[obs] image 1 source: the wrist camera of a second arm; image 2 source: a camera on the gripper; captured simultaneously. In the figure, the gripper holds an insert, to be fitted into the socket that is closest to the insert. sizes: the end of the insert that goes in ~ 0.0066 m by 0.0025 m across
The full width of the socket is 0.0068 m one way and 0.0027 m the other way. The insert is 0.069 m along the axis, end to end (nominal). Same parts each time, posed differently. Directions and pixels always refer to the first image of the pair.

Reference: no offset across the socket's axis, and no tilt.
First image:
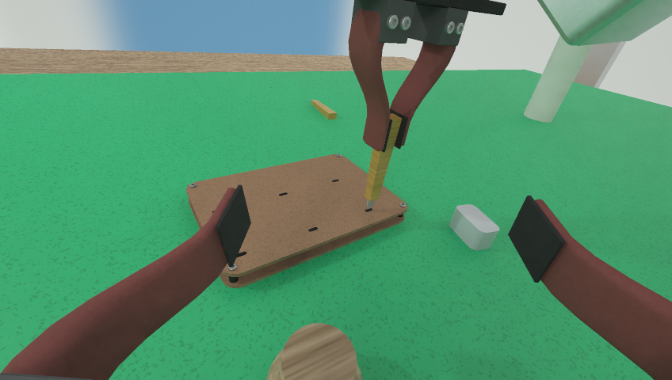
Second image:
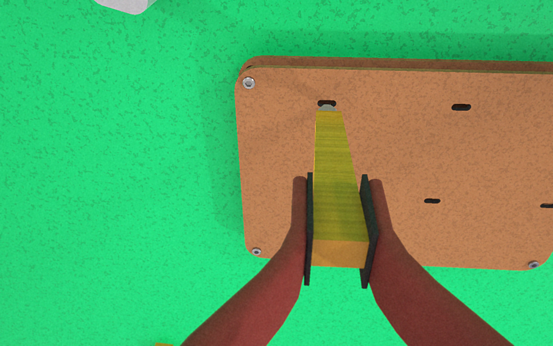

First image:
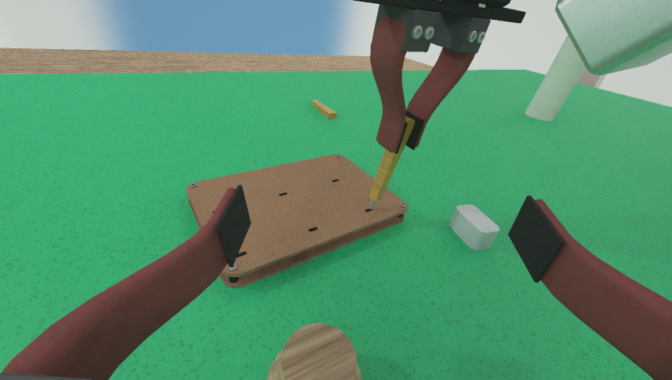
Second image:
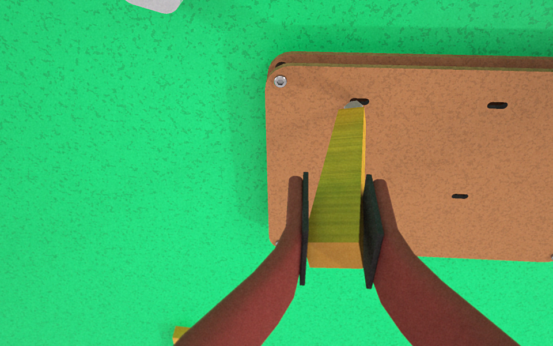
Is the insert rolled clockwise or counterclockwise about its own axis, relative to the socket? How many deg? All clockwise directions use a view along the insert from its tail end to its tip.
counterclockwise, 14°

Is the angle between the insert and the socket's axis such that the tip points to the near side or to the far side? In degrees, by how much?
near side, 5°

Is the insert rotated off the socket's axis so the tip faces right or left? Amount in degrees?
left, 7°

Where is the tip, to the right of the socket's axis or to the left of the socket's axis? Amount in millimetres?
right, 1 mm
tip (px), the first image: (371, 208)
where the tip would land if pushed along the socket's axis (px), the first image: (370, 209)
